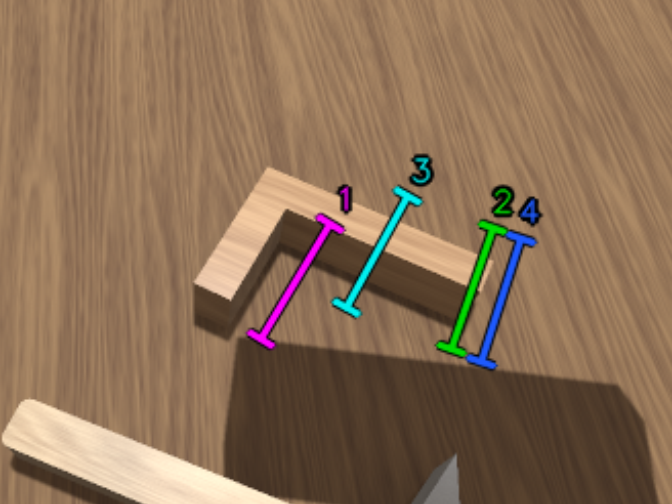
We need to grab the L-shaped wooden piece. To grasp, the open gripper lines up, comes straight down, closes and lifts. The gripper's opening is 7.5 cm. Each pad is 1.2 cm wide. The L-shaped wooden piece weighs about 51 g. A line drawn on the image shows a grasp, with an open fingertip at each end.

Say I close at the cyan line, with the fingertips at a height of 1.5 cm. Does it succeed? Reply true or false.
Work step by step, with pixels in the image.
Open fingertips: (346, 307) and (407, 196)
Way in: clear.
The fingers overlap it by 1.2 cm from their tips.
Width at the pads: 1.8 cm
Once gripped, the pads press on it head-on.
Weight: about 51 g
Center of mass: (321, 249), 2.8 cm horizontally from the middle of where it's gripped
The pads can hold that.
Answer: true
